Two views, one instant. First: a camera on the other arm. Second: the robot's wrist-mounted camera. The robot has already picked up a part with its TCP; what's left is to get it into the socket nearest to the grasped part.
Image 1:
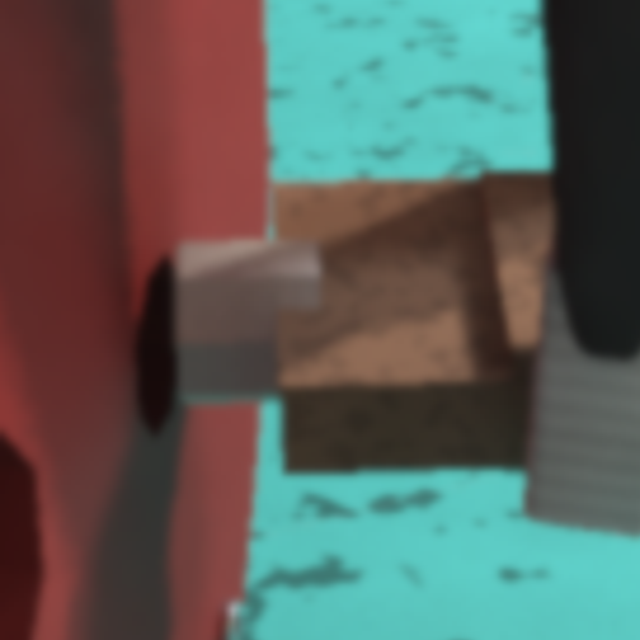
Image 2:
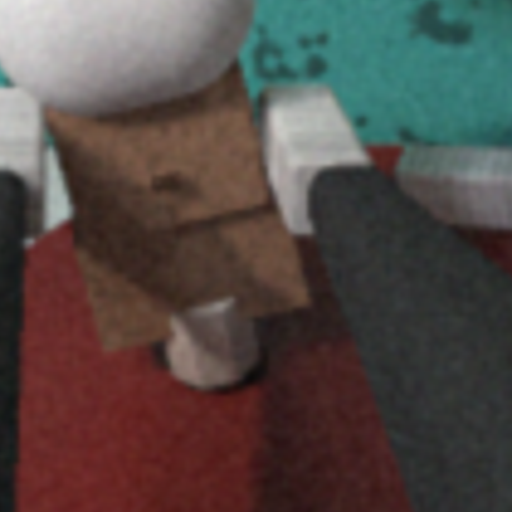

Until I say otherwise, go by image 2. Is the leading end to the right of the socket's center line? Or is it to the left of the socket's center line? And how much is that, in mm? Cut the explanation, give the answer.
0.2 mm left
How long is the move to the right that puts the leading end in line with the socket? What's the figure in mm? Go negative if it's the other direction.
0.2
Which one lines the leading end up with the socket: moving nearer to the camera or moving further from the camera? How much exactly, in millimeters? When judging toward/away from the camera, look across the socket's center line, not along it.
1.7 mm further
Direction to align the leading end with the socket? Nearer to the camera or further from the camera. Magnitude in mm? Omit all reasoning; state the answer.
1.7 mm further
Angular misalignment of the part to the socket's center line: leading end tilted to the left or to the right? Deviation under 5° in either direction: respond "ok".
Right
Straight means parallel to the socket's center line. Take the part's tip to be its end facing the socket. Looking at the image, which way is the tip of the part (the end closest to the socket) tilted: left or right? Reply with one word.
right
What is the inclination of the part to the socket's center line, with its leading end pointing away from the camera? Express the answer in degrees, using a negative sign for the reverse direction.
-1
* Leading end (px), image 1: (179, 324)
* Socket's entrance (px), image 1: (160, 346)
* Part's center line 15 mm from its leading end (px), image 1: (391, 319)
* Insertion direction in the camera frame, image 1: [-0.98, -0.09, 0.16]
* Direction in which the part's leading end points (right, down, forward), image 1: [-1.00, 0.03, -0.05]
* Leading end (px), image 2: (216, 357)
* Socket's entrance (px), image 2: (217, 358)
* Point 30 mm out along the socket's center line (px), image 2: (220, 143)
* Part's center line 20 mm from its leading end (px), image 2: (177, 215)
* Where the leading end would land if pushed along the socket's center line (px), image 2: (216, 367)
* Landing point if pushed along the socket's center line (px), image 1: (159, 323)
